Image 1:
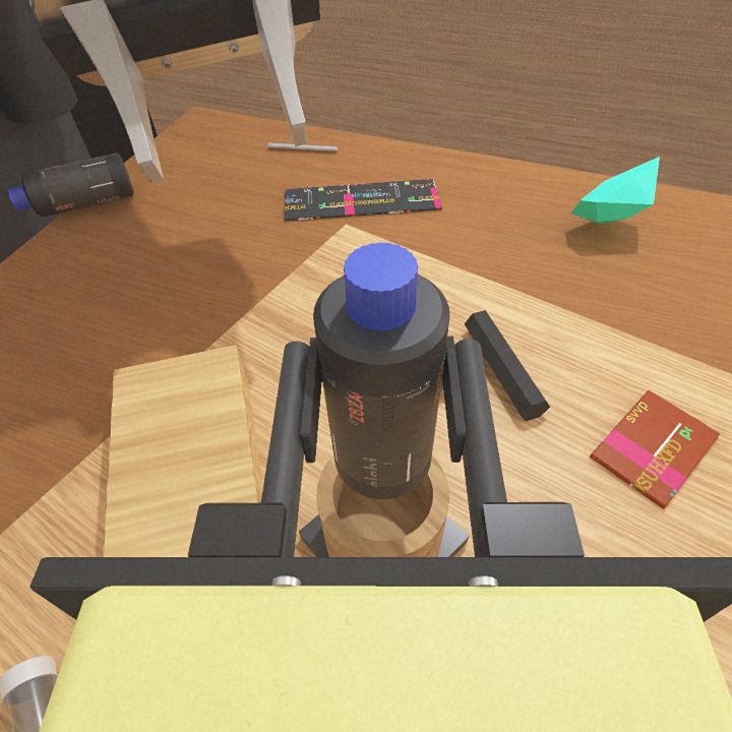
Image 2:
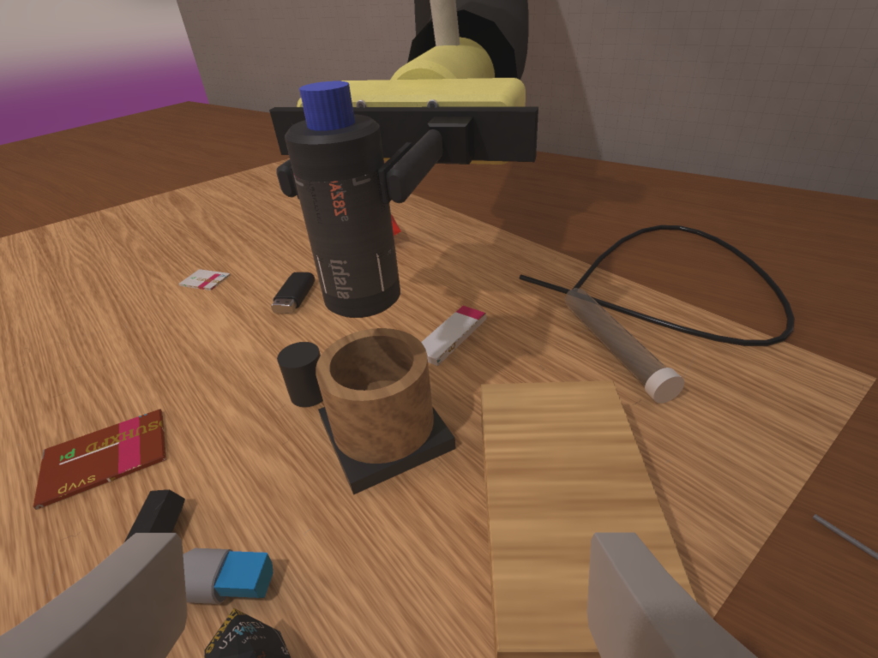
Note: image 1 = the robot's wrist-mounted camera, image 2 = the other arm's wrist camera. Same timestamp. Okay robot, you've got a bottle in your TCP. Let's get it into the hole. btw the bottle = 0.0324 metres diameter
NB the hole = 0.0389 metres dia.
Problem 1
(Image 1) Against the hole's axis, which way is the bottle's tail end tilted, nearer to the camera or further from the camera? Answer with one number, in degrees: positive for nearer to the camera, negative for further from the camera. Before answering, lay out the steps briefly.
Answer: If it were straight, the bottle would be seen about 30° from end-on
It's seen about 30° from end-on
Its tail end leans 30 - 30 = 0°
=> 0
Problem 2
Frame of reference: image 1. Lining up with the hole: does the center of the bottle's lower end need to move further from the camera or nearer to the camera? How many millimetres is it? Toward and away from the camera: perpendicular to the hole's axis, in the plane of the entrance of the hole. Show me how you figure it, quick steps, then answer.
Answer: Image 1: leading end at (382, 457), hole at (382, 491)
Image 2: leading end at (363, 298), hole at (371, 361)
Let g be the gap along the axis, d the offset away from image 1's camera, and s the offset to the right in image 1
s ≈ 0.2 mm
In image 1 it looks 11.3 mm out along the axis: 0.44 g + 0.9 d = 11.3
In image 2 it looks 26.8 mm out along the axis: 0.78 g - 0.55 d + 0.31 s = 26.8
Solving: g = 32.1 mm, d = -3.1 mm
=> Further, 3.1 mm
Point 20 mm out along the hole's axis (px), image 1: (382, 466)
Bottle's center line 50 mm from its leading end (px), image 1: (381, 362)
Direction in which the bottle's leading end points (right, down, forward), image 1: [0.03, 0.63, 0.77]
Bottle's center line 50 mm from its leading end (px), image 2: (342, 184)
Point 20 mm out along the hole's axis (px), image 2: (365, 326)
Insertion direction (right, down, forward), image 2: [0.06, 0.80, 0.59]
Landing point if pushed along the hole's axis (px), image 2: (374, 356)
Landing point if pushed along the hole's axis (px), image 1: (383, 499)
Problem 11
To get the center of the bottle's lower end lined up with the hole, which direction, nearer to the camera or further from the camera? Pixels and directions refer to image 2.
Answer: Nearer
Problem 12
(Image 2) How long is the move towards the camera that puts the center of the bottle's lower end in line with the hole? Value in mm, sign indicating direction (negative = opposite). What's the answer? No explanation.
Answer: 2.9
